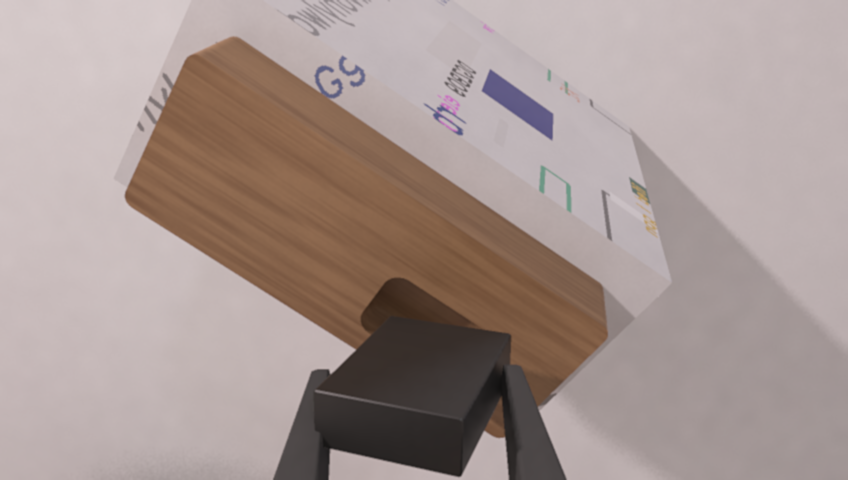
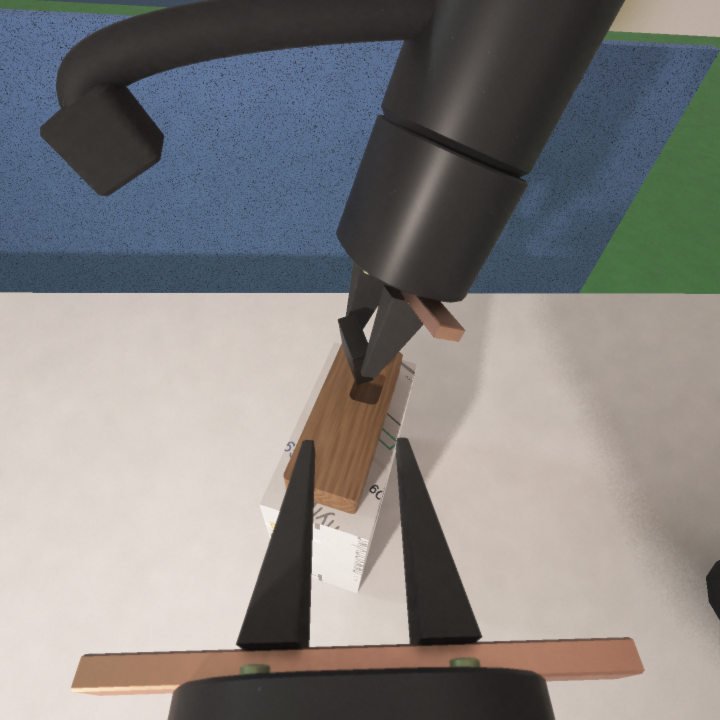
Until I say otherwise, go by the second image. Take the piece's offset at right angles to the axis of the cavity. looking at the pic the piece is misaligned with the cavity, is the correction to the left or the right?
to the right
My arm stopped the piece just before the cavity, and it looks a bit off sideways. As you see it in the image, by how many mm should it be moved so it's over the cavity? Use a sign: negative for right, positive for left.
-7.3 mm
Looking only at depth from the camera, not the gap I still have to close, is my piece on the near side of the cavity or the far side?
It's on the far side.
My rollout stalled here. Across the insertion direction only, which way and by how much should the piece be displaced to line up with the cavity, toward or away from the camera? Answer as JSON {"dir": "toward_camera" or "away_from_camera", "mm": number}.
{"dir": "toward_camera", "mm": 2.0}
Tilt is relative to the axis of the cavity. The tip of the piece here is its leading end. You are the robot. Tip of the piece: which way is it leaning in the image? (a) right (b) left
a
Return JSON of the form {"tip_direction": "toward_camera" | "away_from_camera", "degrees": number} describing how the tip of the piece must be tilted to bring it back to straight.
{"tip_direction": "toward_camera", "degrees": 12.7}
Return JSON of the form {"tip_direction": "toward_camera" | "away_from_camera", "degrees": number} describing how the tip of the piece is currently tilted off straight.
{"tip_direction": "away_from_camera", "degrees": 12.7}
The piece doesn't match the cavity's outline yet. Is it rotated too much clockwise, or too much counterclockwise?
It's rotated too much counterclockwise.
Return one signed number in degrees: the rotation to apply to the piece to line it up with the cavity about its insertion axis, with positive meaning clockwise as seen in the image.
35.2
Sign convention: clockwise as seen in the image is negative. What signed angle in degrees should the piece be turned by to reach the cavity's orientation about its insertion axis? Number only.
-35.2
